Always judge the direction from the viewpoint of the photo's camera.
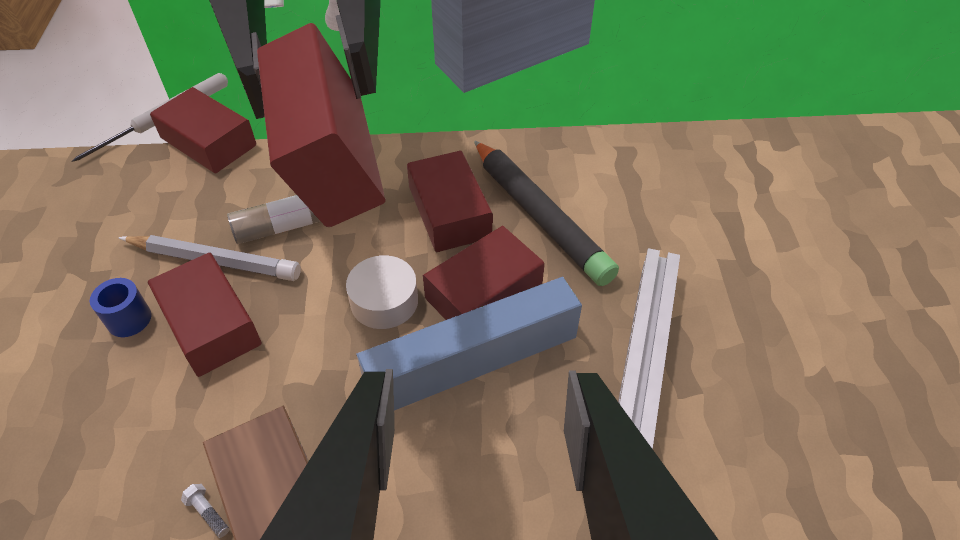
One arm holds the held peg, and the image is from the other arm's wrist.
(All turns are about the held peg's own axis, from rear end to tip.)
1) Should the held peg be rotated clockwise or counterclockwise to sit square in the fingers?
Clockwise
